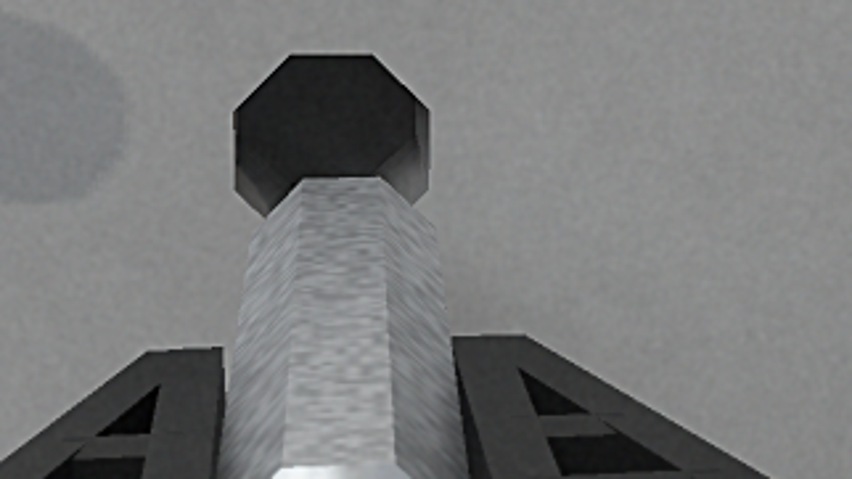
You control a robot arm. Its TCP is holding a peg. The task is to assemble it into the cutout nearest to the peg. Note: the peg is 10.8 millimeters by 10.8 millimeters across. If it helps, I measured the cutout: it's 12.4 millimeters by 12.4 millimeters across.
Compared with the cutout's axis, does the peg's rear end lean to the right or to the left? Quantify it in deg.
2° left
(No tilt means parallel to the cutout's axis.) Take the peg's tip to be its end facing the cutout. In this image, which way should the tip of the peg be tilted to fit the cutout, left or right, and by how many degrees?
Left, 2 degrees
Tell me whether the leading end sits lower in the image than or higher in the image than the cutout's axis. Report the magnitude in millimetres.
3.6 mm lower
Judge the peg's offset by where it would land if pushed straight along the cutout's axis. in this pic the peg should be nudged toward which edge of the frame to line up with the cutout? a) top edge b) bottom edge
a
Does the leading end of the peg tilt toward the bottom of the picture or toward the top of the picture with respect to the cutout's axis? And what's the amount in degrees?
1° down
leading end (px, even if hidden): (344, 264)
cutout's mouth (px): (331, 150)
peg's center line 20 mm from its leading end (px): (344, 364)
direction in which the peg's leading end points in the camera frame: [-0.04, -0.30, 0.95]
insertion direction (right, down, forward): [-0.07, -0.31, 0.95]
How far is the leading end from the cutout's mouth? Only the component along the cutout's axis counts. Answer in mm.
Can't tell exactly from nearly end-on: probably 5 to 23 mm. A look from the side would help.
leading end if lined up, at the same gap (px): (337, 204)
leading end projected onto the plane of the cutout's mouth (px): (339, 206)
